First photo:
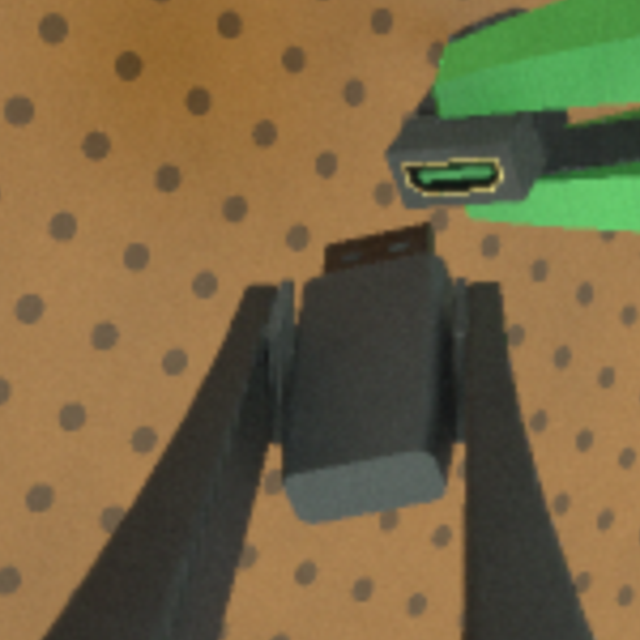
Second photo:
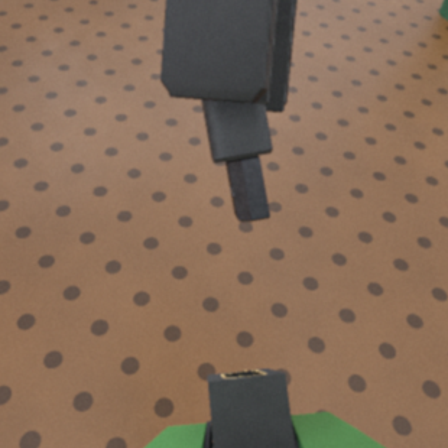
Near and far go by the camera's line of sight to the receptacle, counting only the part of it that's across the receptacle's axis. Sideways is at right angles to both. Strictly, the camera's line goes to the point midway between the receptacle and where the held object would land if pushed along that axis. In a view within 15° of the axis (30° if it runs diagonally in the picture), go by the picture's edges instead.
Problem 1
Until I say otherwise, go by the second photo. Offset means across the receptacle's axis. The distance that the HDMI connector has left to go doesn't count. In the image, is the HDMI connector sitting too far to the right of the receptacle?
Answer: Yes

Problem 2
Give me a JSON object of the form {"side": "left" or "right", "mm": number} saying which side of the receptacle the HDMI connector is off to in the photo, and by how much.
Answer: {"side": "right", "mm": 4.0}

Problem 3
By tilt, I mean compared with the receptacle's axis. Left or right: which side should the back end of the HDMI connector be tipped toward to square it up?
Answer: Right

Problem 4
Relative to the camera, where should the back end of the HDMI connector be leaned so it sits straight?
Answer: Away from the camera

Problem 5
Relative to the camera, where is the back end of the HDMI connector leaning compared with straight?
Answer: Toward the camera
